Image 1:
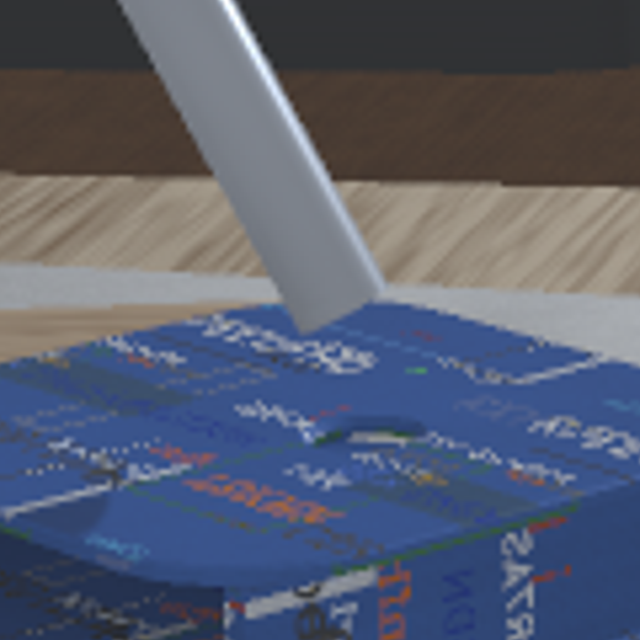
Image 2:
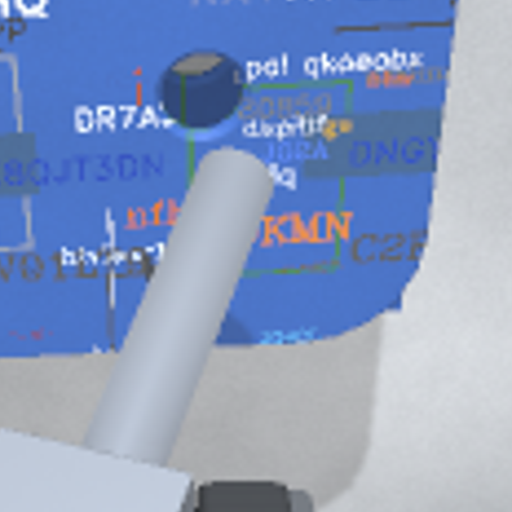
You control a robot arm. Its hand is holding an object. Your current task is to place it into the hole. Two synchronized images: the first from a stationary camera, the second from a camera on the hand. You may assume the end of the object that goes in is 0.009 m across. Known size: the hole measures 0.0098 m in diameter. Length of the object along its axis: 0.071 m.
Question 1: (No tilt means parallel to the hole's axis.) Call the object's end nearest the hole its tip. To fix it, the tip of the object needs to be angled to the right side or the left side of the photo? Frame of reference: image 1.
It needs to be angled to the left side.

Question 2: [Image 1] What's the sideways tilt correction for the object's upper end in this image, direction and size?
Right, 26°

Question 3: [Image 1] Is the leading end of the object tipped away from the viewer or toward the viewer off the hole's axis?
Toward

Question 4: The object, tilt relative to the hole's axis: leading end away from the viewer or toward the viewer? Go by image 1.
Toward

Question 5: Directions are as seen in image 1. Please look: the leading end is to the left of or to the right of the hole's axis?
Left

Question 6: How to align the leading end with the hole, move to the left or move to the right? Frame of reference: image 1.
Right

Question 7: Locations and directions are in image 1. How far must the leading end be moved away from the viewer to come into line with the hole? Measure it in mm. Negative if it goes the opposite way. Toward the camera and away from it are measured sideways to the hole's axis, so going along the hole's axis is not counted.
+5
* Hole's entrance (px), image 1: (363, 432)
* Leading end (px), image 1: (345, 310)
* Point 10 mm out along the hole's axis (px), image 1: (359, 327)
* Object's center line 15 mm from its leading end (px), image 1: (265, 164)
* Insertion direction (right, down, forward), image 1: [0.01, 0.98, 0.21]
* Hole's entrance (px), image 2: (202, 96)
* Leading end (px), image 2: (236, 178)
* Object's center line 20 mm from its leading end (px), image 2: (182, 309)
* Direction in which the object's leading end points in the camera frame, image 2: [0.34, -0.83, 0.44]
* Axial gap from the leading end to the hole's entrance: 13 mm
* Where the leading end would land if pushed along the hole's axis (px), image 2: (226, 124)
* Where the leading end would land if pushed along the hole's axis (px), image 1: (350, 447)

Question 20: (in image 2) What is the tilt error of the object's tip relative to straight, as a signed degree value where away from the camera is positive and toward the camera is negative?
-13°

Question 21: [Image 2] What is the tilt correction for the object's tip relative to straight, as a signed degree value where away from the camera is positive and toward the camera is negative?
+13°
